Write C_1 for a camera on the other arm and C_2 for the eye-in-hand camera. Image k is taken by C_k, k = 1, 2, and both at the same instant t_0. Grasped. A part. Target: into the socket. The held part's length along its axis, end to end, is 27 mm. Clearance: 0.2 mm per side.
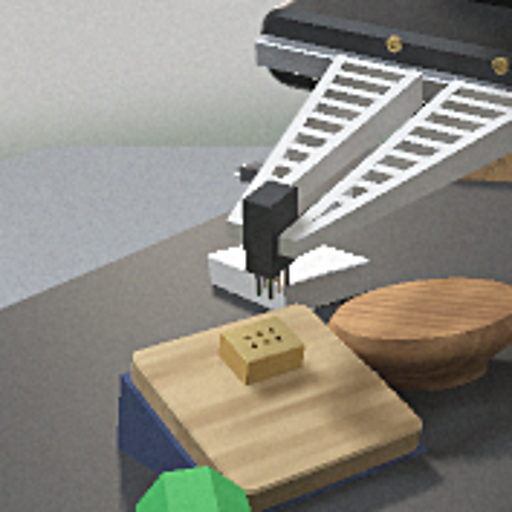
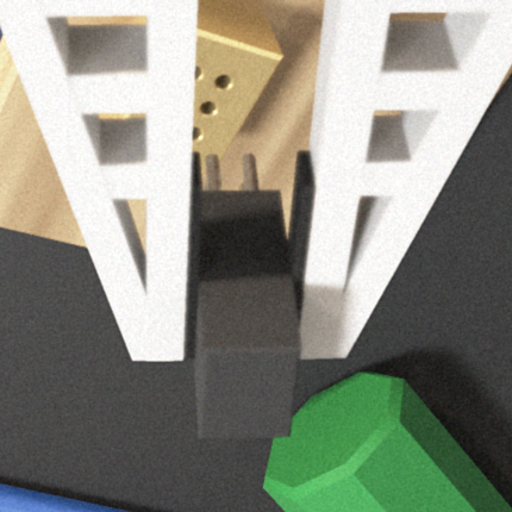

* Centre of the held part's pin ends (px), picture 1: x=272, y=289
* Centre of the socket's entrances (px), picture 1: x=263, y=337
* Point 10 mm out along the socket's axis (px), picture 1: x=267, y=306
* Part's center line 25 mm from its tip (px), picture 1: x=269, y=200
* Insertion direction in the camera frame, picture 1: [-0.09, 0.91, 0.40]
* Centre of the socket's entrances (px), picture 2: x=194, y=104
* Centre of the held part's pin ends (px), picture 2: x=228, y=187
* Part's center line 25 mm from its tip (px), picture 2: x=246, y=378
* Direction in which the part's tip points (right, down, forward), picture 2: [-0.02, -0.73, 0.68]
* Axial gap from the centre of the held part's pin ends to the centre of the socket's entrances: 0.0150 m
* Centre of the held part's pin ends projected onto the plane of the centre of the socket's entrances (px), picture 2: x=198, y=97
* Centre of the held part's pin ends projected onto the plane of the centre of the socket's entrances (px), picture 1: x=266, y=336
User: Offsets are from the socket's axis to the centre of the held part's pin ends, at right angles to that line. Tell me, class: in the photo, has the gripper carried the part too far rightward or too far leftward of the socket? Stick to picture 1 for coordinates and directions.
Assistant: It has carried it too far rightward.
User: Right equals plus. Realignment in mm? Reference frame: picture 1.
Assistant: -0.8 mm
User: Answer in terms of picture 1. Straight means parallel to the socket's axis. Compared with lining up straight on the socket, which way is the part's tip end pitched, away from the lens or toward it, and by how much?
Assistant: Toward the lens, 3°
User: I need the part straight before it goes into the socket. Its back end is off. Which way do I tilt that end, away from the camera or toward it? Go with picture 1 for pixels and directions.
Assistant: Toward the camera.
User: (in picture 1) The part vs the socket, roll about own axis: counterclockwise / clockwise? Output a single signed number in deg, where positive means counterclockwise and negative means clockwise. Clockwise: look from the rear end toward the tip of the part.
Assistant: +25
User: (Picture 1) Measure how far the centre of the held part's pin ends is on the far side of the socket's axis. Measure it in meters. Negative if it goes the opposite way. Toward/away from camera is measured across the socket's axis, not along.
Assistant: +0.0005
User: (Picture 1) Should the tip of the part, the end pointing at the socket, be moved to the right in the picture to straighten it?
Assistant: No
